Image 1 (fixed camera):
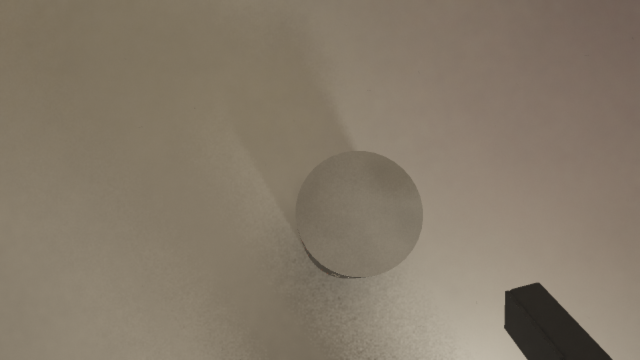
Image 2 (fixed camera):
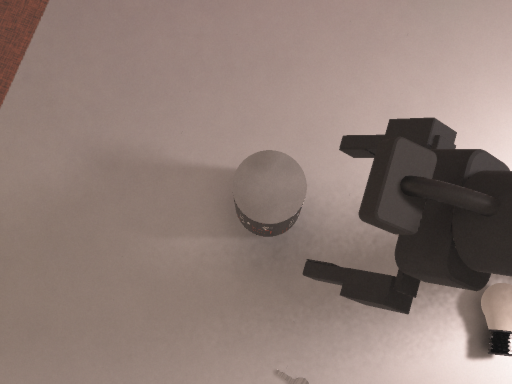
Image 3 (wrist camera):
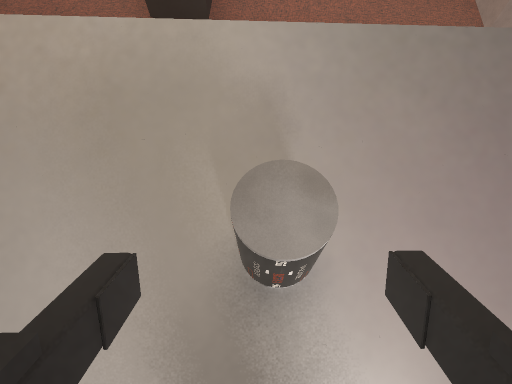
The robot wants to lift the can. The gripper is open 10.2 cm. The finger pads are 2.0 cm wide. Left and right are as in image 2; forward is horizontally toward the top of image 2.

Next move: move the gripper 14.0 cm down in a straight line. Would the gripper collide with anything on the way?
No
